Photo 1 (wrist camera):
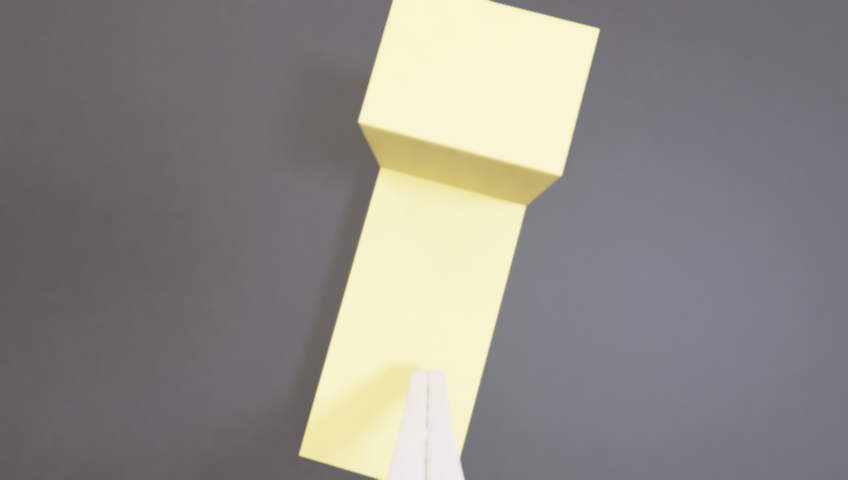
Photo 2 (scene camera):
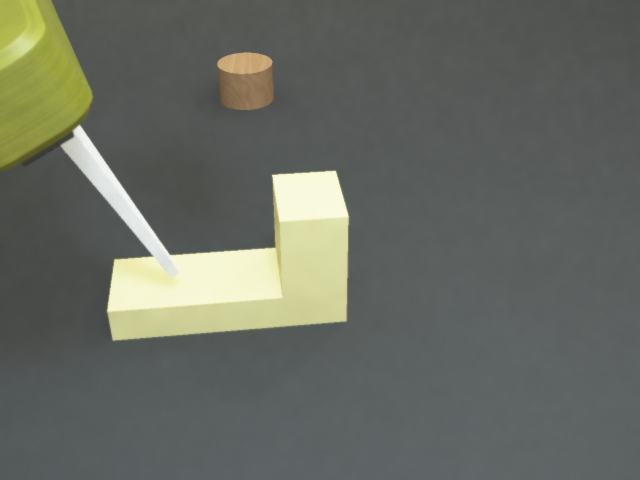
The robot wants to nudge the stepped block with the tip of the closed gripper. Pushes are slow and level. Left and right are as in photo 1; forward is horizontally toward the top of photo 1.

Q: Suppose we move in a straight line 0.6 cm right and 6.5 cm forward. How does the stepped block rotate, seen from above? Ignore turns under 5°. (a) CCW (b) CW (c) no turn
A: c
